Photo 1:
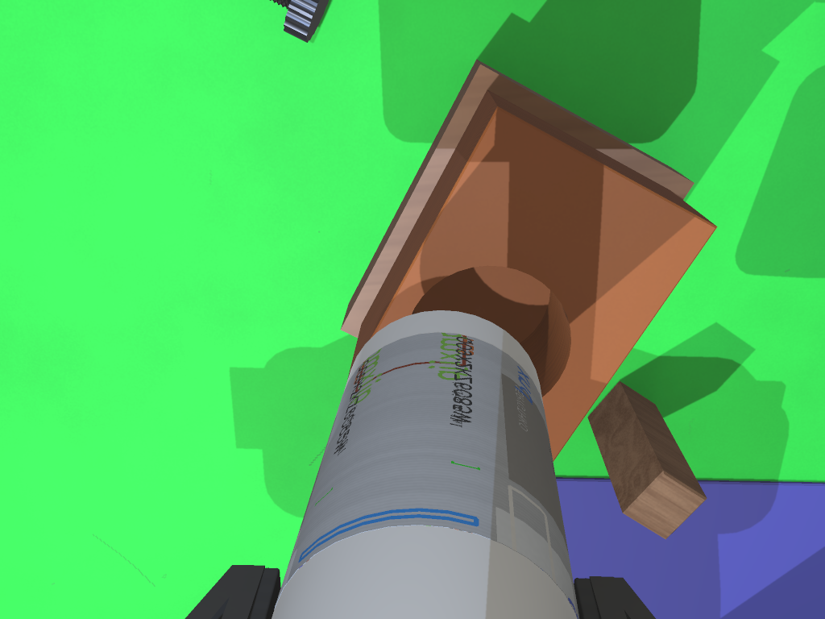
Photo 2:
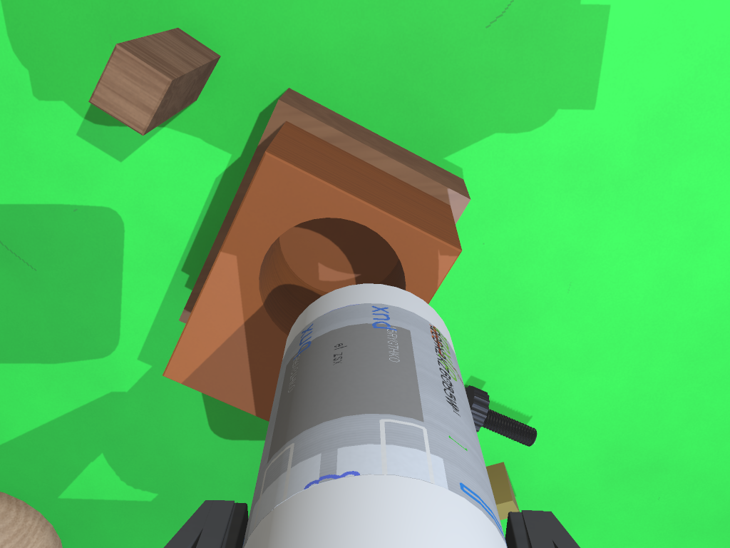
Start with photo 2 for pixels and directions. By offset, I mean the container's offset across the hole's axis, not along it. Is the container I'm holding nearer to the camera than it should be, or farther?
It's farther than it should be.
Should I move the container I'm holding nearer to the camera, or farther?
I should move it nearer.
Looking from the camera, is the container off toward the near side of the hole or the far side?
Far side
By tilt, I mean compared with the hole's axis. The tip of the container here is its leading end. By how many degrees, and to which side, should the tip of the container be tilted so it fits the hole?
2° to the right
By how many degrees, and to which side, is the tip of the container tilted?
2° to the left
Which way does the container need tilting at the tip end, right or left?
Right
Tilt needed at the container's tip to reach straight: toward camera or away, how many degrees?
Toward, 2°
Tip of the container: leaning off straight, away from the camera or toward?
Away
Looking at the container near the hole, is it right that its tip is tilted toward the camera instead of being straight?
No
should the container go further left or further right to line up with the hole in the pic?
further left
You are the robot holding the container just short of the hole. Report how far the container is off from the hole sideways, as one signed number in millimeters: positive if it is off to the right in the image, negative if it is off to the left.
+11.5 mm
